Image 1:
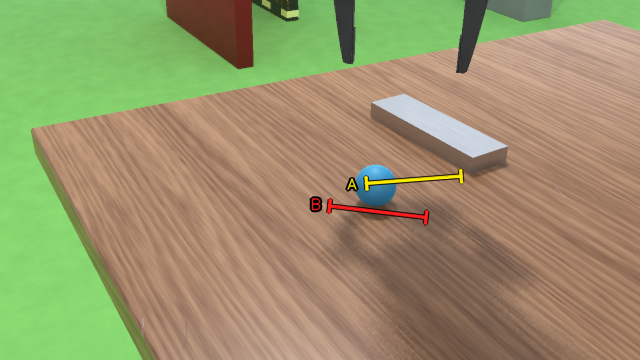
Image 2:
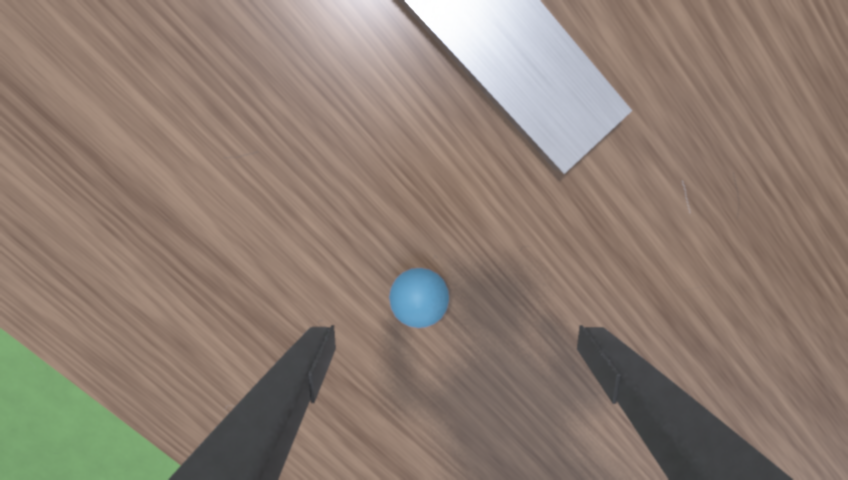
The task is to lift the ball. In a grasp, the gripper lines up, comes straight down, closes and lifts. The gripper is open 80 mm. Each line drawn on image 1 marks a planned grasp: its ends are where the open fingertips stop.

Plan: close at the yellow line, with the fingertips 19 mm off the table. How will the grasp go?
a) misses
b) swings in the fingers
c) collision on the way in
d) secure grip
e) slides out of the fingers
c
